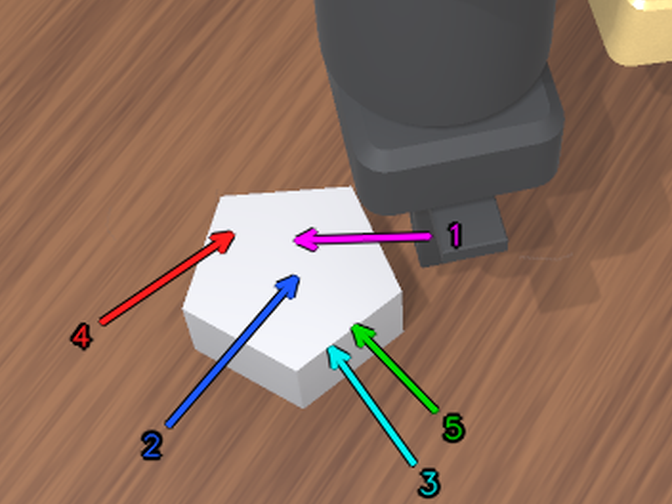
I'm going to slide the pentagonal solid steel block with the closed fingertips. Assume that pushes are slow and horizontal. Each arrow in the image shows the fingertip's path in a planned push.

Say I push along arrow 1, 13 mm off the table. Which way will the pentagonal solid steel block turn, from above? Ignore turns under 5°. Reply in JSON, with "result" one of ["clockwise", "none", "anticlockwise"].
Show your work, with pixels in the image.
The push goes from (428, 236) to (298, 240).
In the image, it goes mostly left.
The center of mass is at (294, 290).
The push's line passes above the center of mass.
Pushing left, above the center of mass, turns it counterclockwise.
Answer: {"result": "anticlockwise"}
